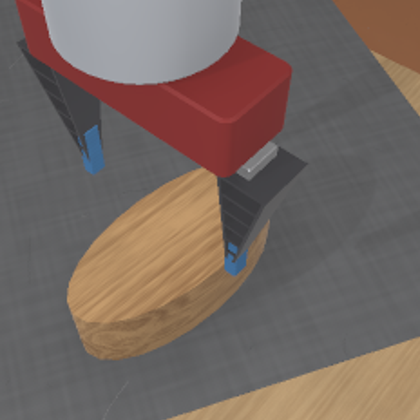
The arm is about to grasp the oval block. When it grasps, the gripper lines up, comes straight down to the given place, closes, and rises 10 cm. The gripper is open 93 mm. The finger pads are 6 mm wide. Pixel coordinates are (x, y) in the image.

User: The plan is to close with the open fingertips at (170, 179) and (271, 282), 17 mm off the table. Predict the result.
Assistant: It's held firmly, and lifts cleanly.
